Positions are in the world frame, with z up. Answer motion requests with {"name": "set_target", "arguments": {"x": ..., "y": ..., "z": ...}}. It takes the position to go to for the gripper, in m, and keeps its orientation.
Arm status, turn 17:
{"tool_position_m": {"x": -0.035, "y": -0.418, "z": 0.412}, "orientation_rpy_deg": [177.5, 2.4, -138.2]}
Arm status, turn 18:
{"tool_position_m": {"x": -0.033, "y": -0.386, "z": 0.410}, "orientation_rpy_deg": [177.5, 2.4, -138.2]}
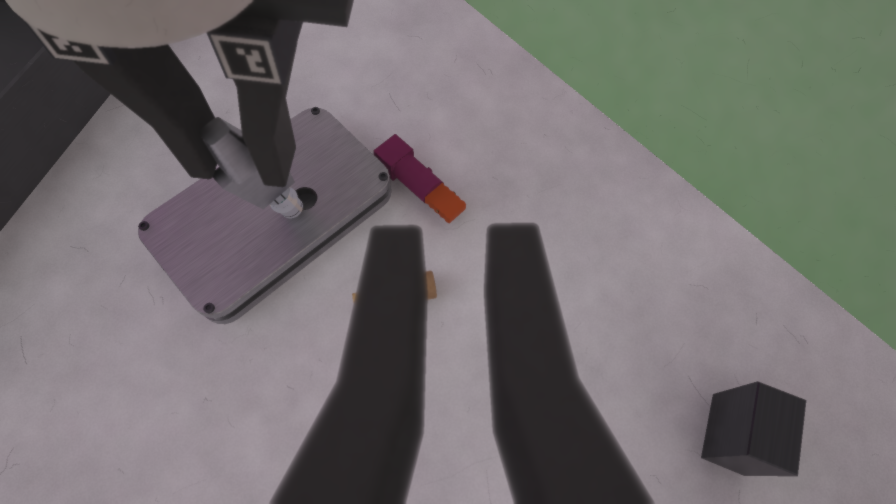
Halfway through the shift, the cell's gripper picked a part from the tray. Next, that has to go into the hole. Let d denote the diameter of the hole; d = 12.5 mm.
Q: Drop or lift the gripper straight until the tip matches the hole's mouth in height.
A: {"name": "set_target", "arguments": {"x": -0.033, "y": -0.386, "z": 0.409}}
